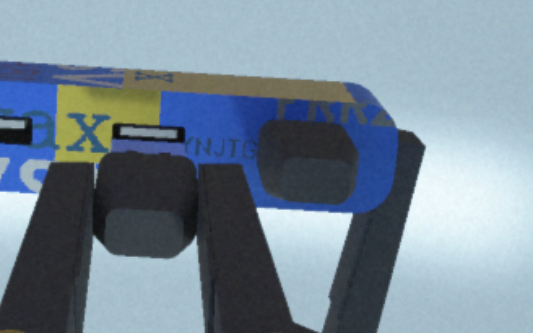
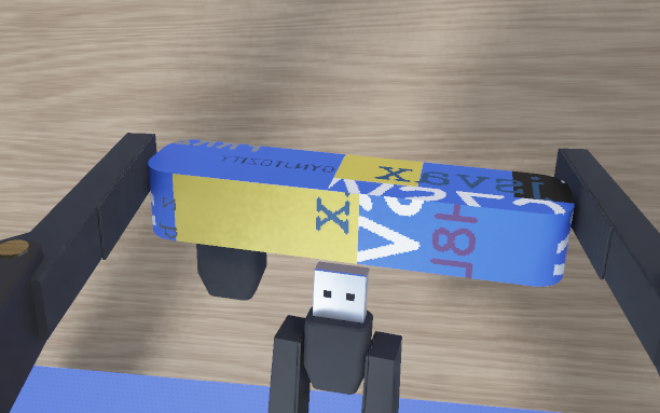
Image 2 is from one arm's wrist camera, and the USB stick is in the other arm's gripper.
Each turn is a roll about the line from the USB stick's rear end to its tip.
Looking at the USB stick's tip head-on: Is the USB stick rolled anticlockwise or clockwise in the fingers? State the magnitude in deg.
Anticlockwise, 3°
